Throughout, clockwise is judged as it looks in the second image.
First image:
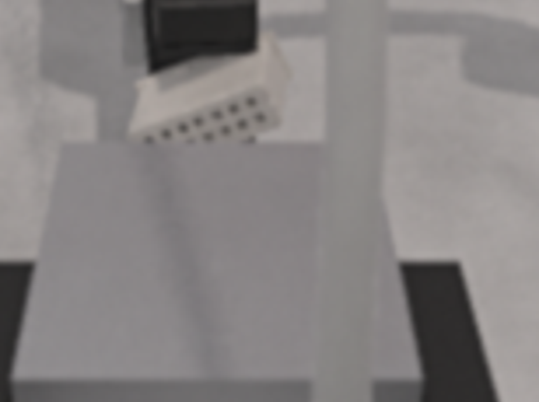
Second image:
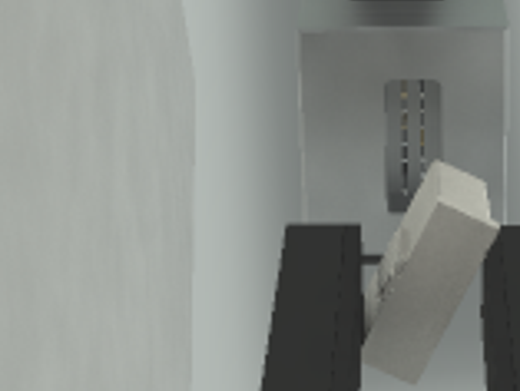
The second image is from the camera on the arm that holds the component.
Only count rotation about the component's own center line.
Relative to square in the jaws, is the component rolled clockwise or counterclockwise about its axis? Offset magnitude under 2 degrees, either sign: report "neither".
Clockwise
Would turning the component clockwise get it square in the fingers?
No
